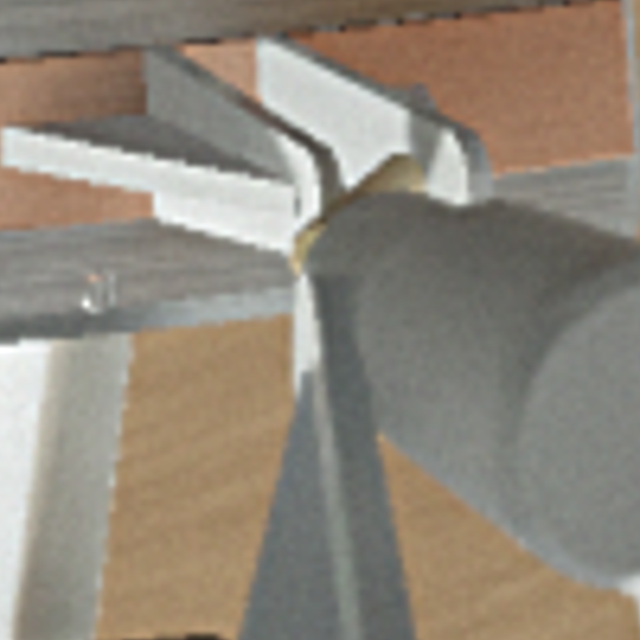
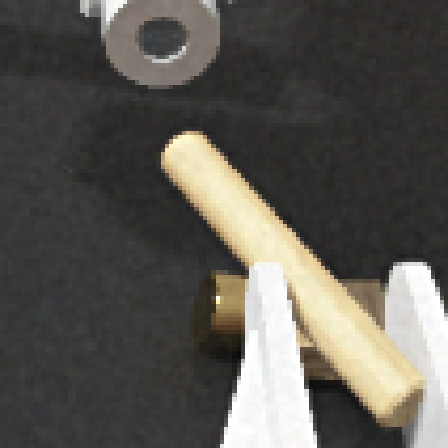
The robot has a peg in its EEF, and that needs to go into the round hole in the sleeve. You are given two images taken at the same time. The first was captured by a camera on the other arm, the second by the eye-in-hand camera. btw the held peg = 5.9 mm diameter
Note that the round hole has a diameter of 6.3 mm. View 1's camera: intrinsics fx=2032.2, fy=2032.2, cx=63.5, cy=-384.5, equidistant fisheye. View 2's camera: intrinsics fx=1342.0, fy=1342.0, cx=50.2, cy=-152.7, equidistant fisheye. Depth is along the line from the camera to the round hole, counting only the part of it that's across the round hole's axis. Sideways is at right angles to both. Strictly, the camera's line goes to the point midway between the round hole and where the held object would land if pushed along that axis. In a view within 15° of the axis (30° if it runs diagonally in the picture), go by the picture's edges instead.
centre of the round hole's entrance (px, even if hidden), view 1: (396,291)
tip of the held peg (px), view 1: (323,254)
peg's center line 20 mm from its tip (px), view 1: (364,216)
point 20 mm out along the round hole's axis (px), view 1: (322,251)
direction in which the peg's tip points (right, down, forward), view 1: [-0.31, -0.13, -0.94]
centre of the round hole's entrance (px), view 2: (162,39)
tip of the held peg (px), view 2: (182,151)
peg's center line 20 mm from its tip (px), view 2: (278,261)
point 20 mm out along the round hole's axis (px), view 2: (170,136)
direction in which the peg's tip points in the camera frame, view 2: [-0.42, -0.40, 0.82]
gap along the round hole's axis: 24 mm
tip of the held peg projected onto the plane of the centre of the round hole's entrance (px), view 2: (171,33)
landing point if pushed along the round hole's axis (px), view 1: (411,302)

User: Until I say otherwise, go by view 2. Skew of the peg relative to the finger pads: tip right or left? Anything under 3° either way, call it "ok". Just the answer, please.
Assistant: left

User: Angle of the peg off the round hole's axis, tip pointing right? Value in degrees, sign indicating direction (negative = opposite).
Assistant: -25.9

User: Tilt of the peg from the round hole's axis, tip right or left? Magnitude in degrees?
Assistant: 25.9° left

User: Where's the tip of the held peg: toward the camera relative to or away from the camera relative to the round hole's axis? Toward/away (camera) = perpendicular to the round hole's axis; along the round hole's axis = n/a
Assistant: toward

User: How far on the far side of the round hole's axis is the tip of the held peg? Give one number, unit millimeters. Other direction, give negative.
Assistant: -1

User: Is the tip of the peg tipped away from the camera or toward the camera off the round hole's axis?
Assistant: toward

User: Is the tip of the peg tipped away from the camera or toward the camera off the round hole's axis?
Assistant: toward
